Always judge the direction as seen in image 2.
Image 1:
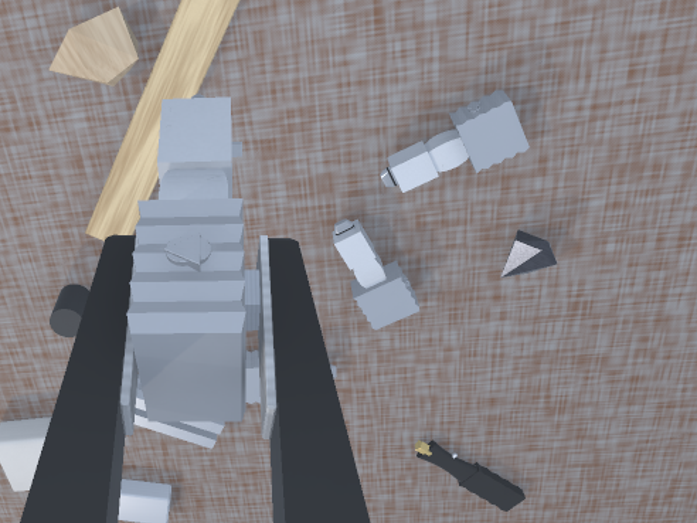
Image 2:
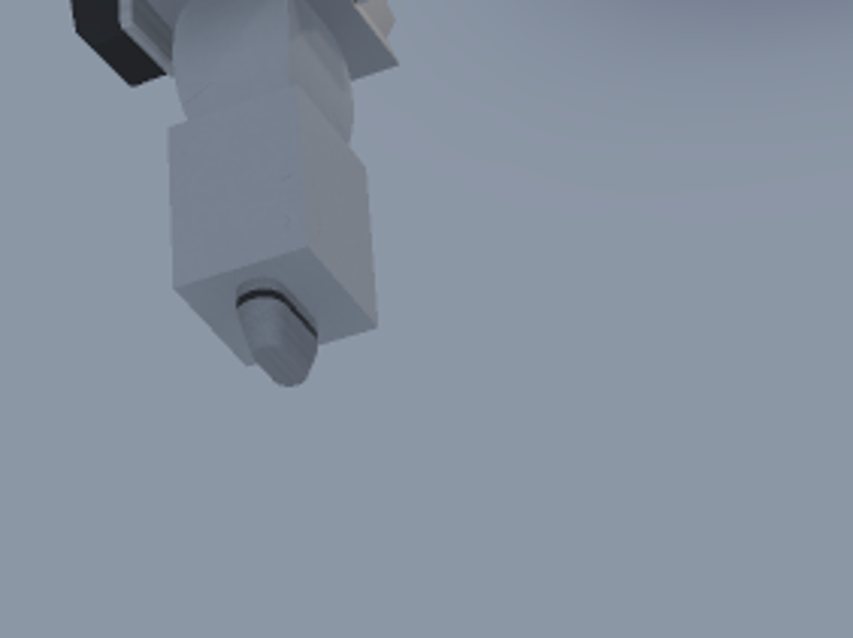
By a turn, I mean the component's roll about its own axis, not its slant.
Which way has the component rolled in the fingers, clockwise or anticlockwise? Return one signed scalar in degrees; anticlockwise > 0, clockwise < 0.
-3.3

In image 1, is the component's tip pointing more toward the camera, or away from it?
Away
